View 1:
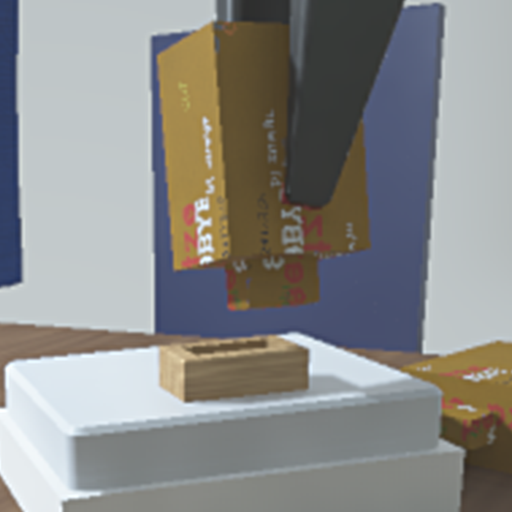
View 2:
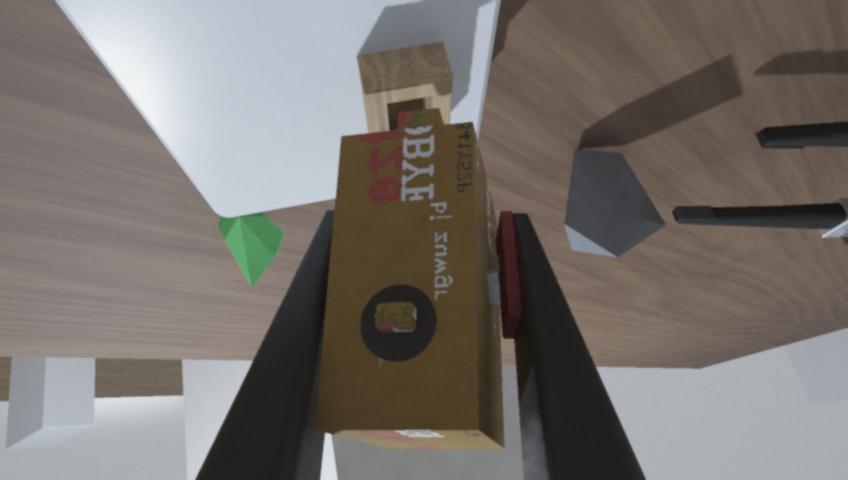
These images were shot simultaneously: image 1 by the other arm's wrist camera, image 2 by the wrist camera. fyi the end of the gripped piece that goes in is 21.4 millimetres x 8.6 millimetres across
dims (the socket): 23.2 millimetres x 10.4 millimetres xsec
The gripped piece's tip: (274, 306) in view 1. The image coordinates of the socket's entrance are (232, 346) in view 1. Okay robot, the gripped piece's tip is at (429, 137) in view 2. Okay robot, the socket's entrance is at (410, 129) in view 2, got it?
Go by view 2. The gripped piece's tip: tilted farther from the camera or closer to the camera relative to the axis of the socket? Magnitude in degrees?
2 deg farther

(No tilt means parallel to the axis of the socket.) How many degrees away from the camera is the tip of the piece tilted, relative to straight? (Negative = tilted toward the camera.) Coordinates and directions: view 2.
2°

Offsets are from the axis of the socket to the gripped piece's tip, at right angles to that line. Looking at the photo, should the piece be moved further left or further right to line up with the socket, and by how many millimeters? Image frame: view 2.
Further left, 4 mm

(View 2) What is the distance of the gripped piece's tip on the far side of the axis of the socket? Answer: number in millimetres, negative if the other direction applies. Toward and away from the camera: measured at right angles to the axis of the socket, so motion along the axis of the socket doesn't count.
-10

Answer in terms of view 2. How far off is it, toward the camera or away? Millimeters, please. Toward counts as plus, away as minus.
+10 mm

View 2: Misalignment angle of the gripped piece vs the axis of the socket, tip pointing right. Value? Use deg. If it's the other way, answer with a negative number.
+13

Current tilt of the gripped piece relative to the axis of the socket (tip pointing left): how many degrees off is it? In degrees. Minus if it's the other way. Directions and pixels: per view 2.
-13

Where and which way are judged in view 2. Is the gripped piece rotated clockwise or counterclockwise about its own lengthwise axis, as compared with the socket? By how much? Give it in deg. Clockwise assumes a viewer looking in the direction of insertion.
13 deg counterclockwise

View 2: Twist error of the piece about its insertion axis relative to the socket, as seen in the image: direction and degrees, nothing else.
counterclockwise 13°

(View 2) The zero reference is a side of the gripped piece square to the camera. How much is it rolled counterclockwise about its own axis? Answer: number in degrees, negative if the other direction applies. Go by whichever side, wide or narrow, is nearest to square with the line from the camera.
+12

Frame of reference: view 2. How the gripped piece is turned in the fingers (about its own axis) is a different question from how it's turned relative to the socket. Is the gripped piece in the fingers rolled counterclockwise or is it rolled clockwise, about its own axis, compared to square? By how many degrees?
13 deg counterclockwise
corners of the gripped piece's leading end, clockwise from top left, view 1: (230, 311), (249, 307), (318, 302), (297, 305)
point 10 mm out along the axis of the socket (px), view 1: (232, 306)
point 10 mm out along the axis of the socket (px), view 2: (419, 164)
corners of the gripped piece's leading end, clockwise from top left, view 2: (400, 112), (439, 107), (455, 159), (421, 162)
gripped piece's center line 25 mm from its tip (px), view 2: (427, 242)
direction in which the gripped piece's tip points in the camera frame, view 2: [0.02, -0.92, 0.39]
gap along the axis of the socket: 9 mm
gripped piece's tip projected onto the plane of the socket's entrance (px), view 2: (420, 102)
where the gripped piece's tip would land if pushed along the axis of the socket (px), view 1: (273, 344)

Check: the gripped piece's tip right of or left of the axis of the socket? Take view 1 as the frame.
right

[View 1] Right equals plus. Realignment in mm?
-10 mm
